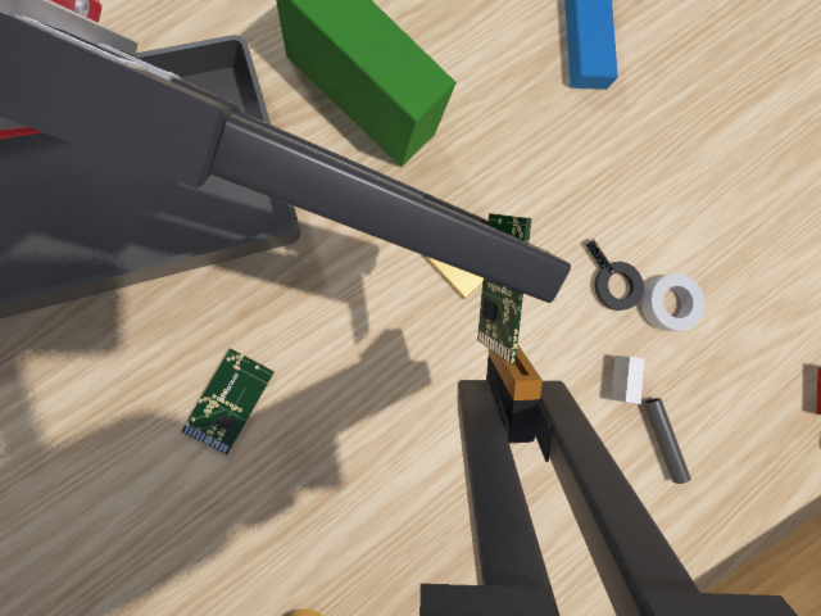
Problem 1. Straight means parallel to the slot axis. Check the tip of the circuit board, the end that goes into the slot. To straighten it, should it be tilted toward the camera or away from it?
Away from it

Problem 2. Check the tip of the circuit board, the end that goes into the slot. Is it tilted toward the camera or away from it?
Toward the camera

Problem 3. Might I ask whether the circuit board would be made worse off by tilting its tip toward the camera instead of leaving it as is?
Yes

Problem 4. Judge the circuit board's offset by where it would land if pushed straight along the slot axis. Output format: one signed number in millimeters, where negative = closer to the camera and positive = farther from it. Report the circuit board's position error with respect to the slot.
-4.1

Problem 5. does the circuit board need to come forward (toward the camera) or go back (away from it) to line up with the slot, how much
back, 4.1 mm

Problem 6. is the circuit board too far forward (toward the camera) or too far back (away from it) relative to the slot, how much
too far forward, 4.1 mm

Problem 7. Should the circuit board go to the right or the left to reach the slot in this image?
The right

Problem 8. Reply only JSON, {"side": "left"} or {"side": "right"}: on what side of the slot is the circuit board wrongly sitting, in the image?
{"side": "left"}

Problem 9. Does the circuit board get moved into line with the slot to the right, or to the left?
right
